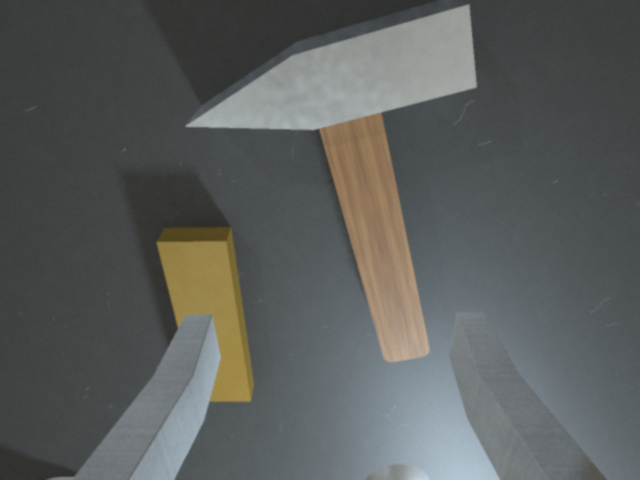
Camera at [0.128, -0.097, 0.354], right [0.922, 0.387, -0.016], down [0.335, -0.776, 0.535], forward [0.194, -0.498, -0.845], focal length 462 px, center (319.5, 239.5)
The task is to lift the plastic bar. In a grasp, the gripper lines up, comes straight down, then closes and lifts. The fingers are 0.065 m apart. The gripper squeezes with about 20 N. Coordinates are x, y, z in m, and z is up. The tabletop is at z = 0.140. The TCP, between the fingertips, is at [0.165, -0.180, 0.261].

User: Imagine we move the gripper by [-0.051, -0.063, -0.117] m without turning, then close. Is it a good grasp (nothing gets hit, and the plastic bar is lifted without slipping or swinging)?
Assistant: Yes.

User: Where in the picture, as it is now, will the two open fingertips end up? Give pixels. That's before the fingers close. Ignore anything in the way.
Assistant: [138, 233] and [258, 231]
